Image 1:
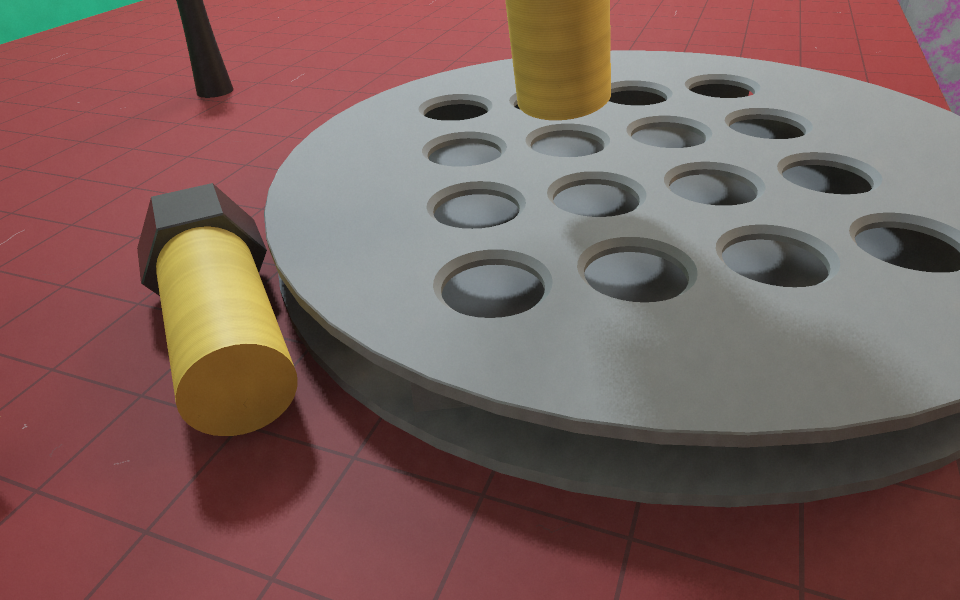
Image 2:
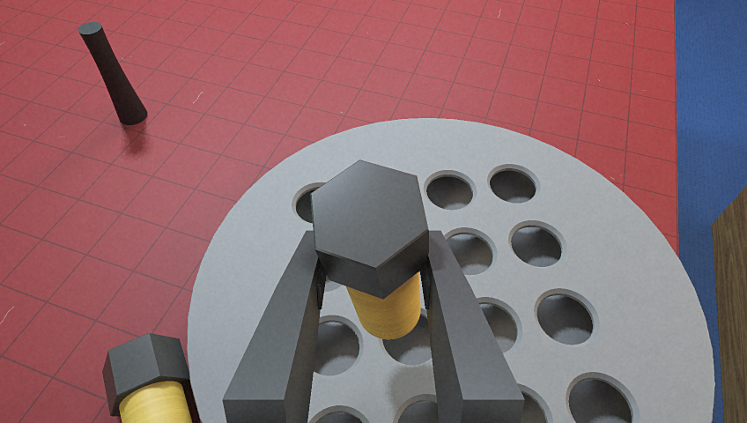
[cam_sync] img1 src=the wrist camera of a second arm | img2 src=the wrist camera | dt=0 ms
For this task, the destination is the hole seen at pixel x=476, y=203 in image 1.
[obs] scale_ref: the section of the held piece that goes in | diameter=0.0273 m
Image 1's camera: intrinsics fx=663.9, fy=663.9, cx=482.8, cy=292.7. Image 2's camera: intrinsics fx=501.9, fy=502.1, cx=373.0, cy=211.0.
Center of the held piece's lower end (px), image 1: (563, 96)
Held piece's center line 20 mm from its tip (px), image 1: (559, 28)
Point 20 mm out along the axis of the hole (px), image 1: (472, 144)
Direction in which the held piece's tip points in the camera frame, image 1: [0.14, 0.72, 0.68]
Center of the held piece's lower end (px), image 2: (388, 308)
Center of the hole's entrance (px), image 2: (330, 345)
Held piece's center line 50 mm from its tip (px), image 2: (378, 260)
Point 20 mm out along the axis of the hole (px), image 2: (327, 327)
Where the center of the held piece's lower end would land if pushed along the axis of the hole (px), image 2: (387, 339)
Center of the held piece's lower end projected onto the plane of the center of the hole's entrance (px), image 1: (560, 196)

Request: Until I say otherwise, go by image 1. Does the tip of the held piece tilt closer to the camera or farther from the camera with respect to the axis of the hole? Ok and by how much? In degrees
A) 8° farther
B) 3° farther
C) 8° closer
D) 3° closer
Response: A

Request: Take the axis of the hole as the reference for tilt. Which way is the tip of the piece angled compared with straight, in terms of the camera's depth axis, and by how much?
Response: Away from the camera, 8°

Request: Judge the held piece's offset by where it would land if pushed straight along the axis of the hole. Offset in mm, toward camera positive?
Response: -3.6 mm

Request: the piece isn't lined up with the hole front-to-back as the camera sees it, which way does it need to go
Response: forward, toward the camera

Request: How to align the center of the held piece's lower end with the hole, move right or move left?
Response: Left

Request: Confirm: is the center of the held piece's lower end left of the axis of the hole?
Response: No

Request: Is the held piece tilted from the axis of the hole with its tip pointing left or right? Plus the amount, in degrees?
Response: Right, 6°
